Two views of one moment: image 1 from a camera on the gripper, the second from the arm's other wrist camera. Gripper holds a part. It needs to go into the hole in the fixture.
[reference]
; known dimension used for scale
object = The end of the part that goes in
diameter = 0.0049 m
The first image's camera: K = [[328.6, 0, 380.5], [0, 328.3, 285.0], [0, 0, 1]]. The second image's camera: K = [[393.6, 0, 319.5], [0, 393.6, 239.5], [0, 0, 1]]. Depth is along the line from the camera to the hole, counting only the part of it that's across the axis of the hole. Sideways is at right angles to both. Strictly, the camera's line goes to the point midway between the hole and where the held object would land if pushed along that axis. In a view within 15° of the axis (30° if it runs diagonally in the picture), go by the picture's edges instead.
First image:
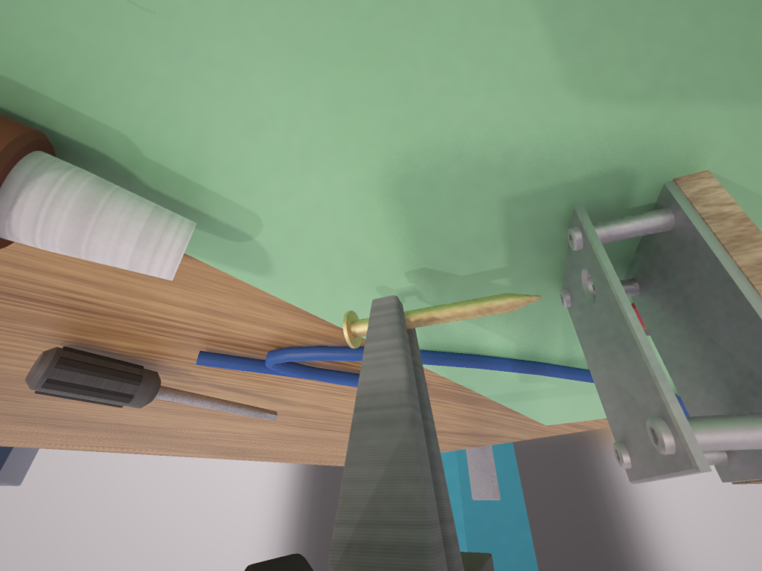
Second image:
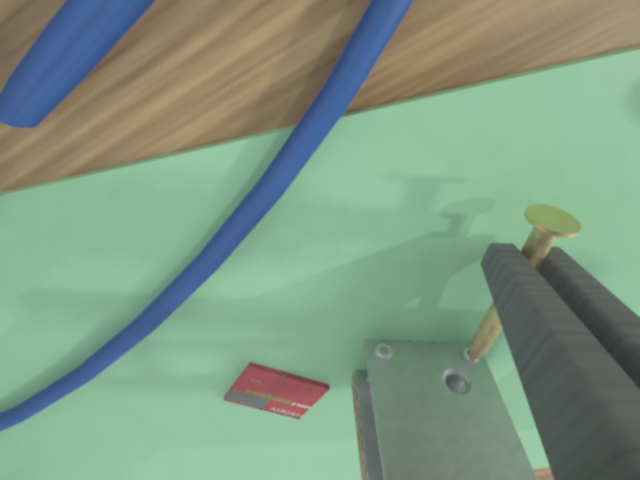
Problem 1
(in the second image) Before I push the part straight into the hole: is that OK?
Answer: Yes. It's lined up and straight, so push it straight in.
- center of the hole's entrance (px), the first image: (588, 286)
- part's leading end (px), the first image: (540, 297)
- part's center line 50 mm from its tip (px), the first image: (354, 329)
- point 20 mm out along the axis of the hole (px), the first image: (499, 301)
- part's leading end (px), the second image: (469, 362)
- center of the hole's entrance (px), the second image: (456, 380)
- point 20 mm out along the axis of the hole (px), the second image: (480, 339)
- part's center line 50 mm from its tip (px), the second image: (551, 221)
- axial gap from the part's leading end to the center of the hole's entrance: 11 mm
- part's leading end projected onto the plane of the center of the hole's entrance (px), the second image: (457, 383)
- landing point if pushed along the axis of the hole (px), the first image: (589, 288)

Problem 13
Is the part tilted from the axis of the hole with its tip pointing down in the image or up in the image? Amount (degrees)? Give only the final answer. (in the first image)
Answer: 0 degrees
